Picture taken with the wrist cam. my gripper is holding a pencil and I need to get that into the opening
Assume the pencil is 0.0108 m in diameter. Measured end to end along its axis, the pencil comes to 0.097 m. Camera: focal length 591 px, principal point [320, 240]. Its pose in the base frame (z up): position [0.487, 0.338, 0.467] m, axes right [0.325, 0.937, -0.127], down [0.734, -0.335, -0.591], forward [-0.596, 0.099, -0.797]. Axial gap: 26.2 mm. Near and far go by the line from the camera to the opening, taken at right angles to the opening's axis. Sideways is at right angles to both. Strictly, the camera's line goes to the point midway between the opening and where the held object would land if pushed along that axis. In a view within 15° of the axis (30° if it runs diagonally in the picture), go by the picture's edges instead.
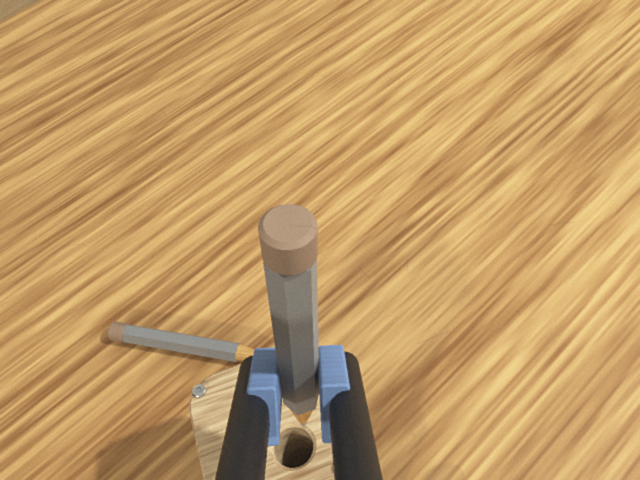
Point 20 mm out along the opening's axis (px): [282, 426]
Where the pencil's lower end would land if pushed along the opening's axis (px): [314, 451]
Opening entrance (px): [292, 446]
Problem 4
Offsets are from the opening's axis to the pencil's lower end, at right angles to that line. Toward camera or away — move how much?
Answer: 5.2 mm away from the camera.
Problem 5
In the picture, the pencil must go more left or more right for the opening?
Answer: More left
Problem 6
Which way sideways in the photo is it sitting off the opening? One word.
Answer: right
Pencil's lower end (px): [303, 424]
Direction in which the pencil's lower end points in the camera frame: [0.01, 0.62, 0.79]
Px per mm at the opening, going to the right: 2.9
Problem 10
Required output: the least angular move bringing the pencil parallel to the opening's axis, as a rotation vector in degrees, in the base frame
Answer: [7, -1, 0]
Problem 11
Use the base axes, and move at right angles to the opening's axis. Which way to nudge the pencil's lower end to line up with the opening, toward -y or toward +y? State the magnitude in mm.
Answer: -y, 6.6 mm
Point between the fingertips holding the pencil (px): [299, 372]
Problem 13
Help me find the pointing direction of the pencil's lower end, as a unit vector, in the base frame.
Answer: [-0.01, -0.12, -0.99]
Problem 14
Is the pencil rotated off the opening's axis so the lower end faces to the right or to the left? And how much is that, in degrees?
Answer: Left, 7 deg
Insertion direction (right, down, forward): [0.13, 0.59, 0.80]
